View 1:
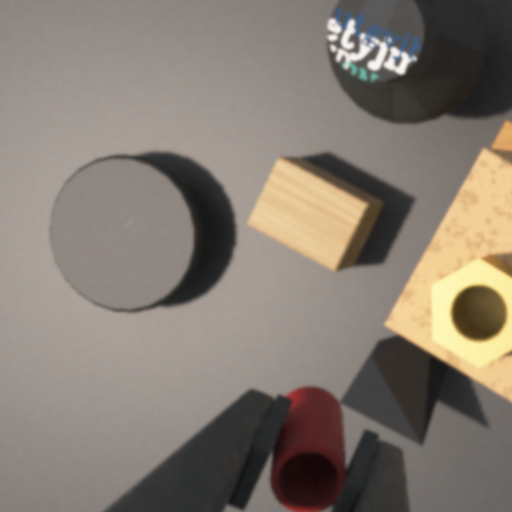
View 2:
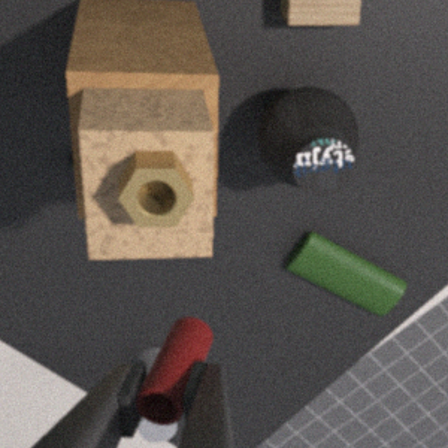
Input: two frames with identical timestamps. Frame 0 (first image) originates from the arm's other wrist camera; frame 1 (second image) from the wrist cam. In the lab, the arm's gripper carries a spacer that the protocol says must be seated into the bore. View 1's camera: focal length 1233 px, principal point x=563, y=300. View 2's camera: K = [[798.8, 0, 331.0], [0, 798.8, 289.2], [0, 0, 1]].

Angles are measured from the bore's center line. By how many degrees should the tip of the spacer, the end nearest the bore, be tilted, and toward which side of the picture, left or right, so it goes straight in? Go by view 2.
19° to the left
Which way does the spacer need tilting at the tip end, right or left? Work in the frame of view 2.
Left
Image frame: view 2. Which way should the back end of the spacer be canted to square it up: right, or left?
It should be canted right.
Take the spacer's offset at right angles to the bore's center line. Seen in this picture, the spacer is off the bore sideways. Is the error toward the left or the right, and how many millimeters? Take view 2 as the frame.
Toward the right, 5.0 mm
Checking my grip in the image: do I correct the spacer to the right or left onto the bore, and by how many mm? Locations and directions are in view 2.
Left, 5.0 mm
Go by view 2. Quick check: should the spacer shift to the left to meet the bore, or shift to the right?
It should shift to the left.
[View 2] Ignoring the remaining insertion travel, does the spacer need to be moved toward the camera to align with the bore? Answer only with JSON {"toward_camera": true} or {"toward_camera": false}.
{"toward_camera": false}
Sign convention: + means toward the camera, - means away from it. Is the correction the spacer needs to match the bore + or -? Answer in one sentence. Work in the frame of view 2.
The correction is -.
